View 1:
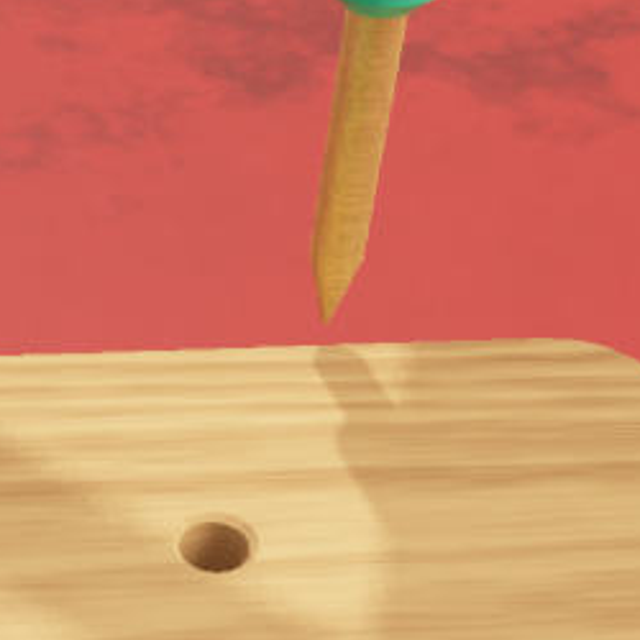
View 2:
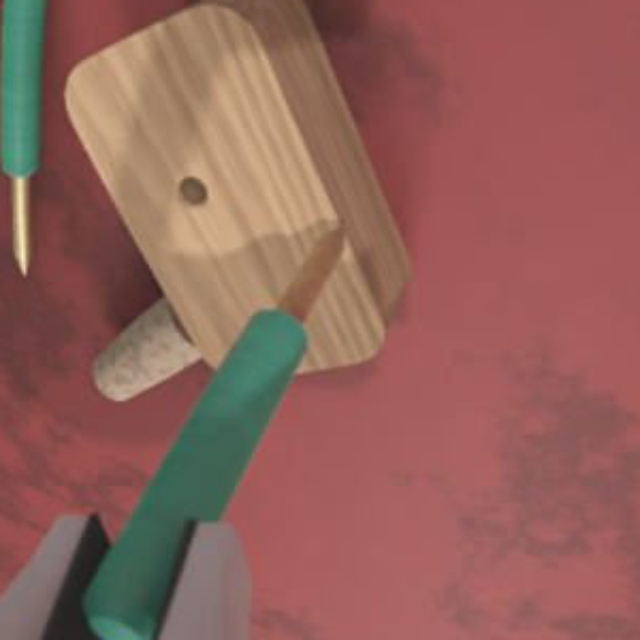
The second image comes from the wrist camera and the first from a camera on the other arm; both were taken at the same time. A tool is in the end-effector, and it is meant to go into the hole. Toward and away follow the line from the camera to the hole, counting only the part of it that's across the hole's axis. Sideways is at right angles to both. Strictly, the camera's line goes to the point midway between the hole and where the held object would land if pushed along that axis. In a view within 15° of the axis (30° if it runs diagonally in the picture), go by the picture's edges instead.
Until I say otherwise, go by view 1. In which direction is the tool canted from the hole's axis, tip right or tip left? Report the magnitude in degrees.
0°
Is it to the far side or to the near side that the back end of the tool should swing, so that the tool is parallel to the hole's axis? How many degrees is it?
0°
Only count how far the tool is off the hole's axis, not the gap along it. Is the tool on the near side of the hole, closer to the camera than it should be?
No
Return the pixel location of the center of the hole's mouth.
(214, 541)
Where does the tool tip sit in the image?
(325, 320)
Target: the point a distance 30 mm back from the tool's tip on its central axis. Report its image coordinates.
(367, 70)
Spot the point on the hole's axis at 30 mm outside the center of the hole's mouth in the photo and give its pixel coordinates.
(245, 287)
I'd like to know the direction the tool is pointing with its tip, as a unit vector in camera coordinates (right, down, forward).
[0.02, 0.70, 0.71]
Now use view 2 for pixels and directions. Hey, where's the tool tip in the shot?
(342, 226)
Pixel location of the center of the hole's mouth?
(191, 192)
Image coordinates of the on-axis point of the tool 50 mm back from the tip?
(253, 377)
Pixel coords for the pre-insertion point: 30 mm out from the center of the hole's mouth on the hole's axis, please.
(124, 262)
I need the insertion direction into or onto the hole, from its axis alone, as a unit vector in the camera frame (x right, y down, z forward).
[0.17, -0.63, 0.76]
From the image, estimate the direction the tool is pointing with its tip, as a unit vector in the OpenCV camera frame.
[0.17, -0.63, 0.76]
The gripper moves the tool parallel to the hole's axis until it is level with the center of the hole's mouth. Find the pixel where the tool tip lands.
(346, 221)
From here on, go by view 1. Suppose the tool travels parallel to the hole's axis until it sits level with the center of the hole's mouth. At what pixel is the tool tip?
(322, 336)
